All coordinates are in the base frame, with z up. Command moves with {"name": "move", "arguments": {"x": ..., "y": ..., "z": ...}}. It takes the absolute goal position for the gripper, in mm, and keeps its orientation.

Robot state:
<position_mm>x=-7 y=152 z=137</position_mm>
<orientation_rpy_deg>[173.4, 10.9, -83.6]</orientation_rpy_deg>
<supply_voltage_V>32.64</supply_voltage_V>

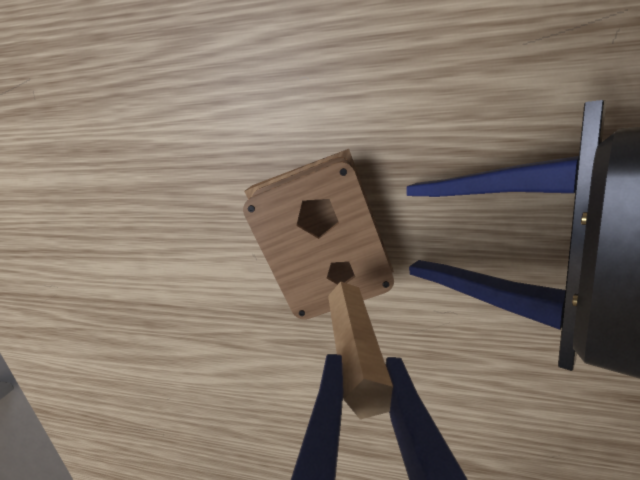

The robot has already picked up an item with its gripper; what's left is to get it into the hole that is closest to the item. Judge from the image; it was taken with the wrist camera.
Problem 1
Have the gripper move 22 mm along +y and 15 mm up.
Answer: {"name": "move", "arguments": {"x": -7, "y": 174, "z": 152}}
